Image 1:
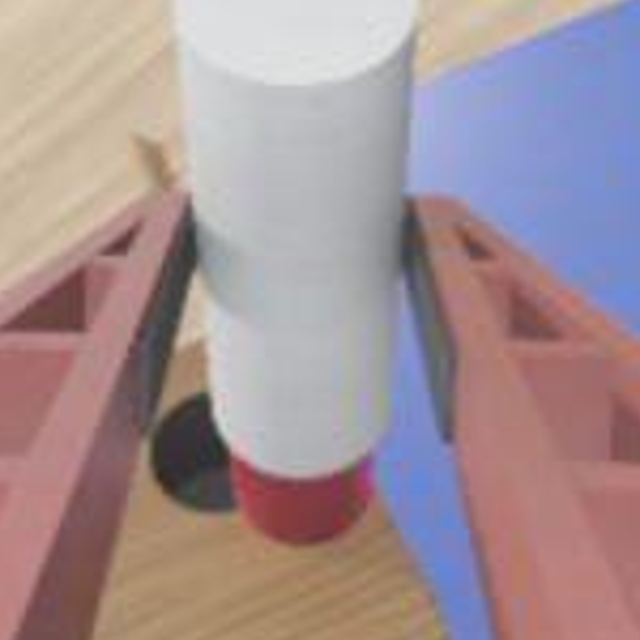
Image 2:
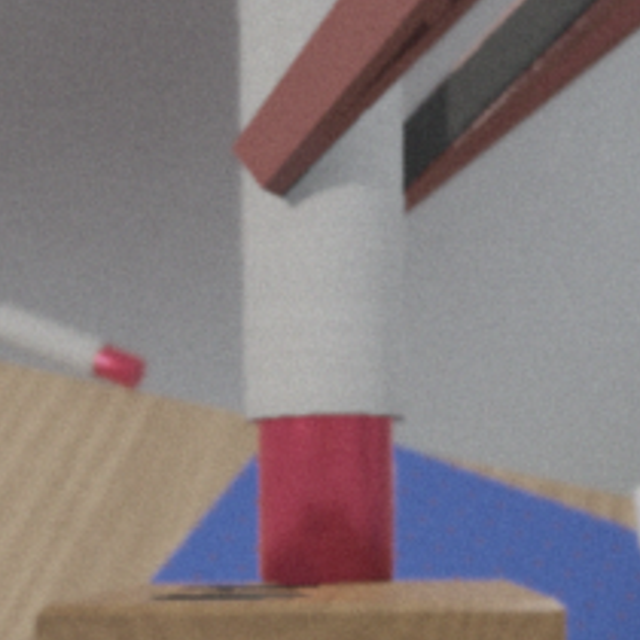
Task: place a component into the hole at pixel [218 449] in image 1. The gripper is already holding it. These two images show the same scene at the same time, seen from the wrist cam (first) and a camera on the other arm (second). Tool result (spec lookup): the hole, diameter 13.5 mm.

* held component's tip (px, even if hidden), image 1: [303, 484]
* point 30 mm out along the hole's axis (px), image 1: [199, 266]
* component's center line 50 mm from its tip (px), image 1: [298, 140]
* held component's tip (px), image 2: [327, 582]
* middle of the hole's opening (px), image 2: [251, 587]
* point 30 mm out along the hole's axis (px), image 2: [246, 268]
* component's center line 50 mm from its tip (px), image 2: [320, 72]
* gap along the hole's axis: 0.2 mm
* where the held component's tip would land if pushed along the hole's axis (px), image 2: [327, 583]
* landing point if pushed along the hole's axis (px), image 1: [303, 484]
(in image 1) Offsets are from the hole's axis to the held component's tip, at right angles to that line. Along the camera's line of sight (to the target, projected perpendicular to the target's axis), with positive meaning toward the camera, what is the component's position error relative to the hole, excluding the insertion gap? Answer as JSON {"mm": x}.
{"mm": 4.5}
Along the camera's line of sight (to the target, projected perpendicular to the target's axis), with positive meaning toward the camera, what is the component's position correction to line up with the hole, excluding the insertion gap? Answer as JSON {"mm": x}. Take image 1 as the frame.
{"mm": -4.5}
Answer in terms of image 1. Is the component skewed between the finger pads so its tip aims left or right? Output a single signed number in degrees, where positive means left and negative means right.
-1
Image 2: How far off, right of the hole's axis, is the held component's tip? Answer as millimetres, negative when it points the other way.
7.3
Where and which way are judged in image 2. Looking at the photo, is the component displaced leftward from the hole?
No
